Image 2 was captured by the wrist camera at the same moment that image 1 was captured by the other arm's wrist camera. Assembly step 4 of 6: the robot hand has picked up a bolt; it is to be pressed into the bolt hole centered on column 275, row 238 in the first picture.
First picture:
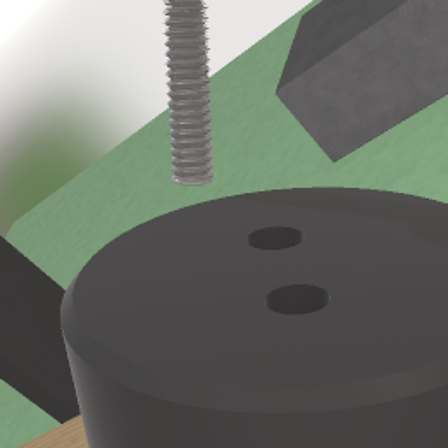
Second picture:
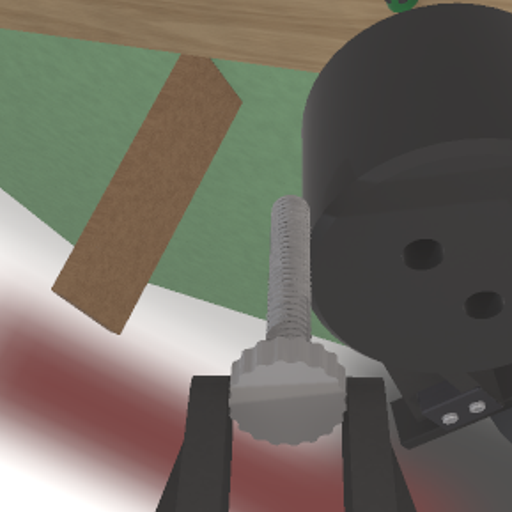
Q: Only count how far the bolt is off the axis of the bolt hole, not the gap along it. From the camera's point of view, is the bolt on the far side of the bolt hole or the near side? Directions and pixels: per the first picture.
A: The far side
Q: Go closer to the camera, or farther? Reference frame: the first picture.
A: Closer.
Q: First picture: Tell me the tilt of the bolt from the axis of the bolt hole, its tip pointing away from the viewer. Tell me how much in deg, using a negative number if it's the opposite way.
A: -6
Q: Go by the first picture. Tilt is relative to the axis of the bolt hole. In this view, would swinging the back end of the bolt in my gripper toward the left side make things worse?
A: No
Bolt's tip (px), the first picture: (192,180)
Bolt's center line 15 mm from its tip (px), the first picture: (187,66)
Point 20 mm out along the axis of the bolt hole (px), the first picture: (262,64)
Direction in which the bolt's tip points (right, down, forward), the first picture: [-0.02, 0.89, 0.45]
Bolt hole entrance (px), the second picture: (423,254)
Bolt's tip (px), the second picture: (290,210)
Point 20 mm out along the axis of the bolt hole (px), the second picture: (435,348)
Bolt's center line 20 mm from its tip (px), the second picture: (289,291)
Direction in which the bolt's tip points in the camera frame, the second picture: [0.00, -0.65, 0.76]
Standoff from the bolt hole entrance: 0 mm
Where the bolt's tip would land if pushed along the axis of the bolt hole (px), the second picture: (290,208)
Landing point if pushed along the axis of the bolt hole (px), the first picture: (192,184)
